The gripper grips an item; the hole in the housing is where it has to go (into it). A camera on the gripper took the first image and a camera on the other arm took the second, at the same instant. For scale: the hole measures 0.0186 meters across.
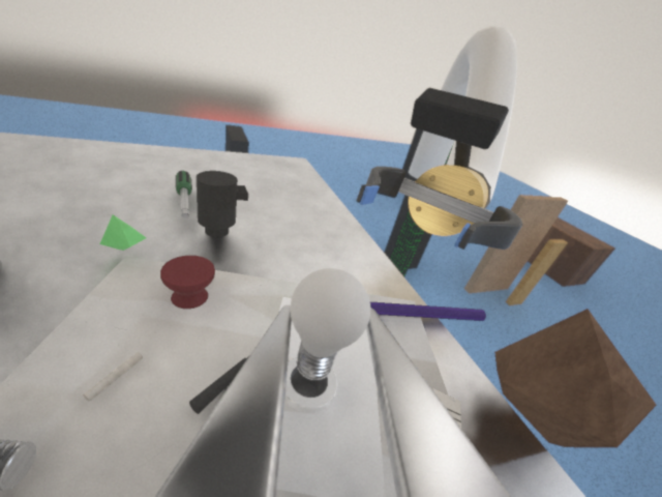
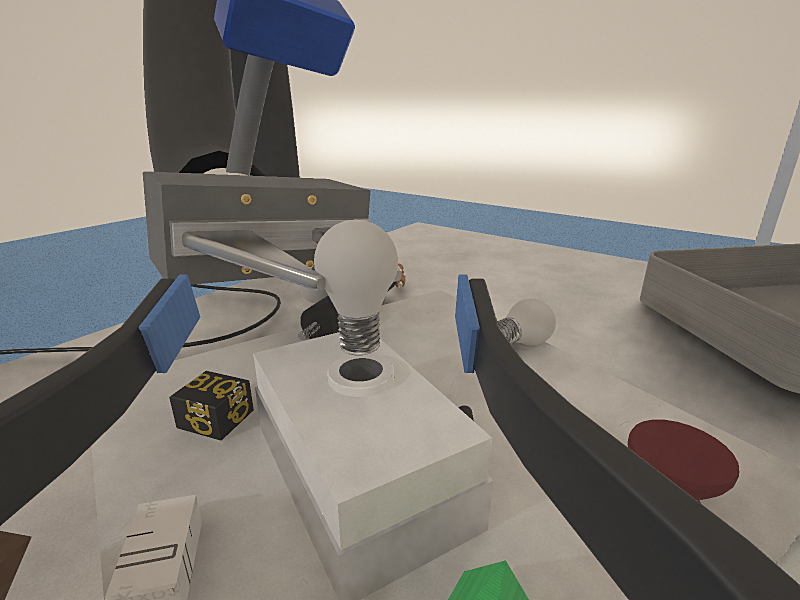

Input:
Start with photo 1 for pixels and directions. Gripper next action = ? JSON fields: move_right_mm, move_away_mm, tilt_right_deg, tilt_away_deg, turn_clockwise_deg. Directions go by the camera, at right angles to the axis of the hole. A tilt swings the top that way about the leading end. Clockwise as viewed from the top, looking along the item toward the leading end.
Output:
{"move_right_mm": -0.1, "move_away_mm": -0.2, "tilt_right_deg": 0, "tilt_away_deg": 0, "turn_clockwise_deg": 0}
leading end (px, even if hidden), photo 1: [313, 364]
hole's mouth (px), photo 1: [309, 379]
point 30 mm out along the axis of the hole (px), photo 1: [321, 338]
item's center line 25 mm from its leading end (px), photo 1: [324, 327]
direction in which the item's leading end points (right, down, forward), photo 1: [-0.19, 0.82, 0.54]
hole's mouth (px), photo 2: [361, 369]
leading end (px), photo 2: [359, 346]
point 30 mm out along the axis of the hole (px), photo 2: [358, 304]
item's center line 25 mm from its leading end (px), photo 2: [357, 290]
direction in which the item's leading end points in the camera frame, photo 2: [0.00, 0.92, 0.40]
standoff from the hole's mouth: 11.3 mm
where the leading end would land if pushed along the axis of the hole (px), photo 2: [360, 369]
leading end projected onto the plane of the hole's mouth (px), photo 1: [309, 379]
